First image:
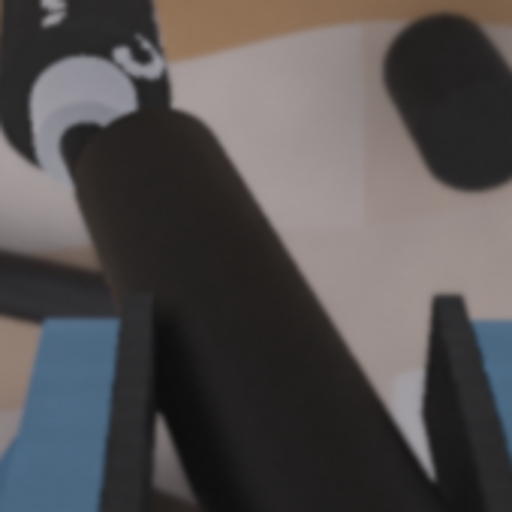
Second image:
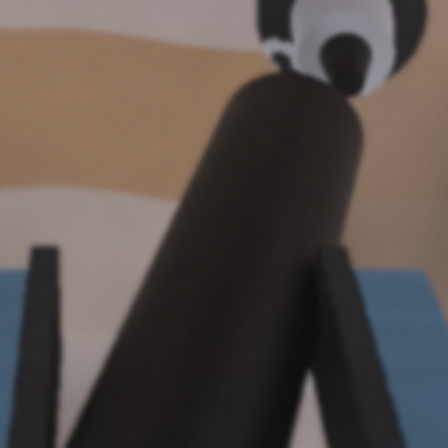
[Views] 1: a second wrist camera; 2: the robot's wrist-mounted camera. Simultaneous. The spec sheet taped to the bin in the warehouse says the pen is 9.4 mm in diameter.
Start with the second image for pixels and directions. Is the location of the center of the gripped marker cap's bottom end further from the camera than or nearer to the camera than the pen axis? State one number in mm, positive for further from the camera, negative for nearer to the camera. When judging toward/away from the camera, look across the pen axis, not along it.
+2.0
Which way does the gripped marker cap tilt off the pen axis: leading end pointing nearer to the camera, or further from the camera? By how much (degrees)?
Further, 2°
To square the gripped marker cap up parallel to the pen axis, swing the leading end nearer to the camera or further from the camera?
Nearer
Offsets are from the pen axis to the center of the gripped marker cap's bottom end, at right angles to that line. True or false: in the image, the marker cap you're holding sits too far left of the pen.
True
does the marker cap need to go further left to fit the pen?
no
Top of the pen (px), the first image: [88, 177]
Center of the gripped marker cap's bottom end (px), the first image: [149, 175]
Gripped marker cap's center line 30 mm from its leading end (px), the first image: [276, 424]
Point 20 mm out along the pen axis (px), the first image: [97, 323]
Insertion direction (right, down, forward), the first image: [-0.12, -0.49, 0.86]
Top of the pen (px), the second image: [348, 83]
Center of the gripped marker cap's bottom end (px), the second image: [291, 135]
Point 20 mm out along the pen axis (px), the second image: [362, 211]
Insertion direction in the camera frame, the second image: [0.12, -0.49, 0.87]
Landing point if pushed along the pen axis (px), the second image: [290, 107]
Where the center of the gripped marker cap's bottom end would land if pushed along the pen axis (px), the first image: [144, 145]
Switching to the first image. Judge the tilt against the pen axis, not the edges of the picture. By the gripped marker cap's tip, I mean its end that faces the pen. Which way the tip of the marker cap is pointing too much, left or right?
It points too much to the left.
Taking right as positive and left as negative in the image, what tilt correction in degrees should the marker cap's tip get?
10°
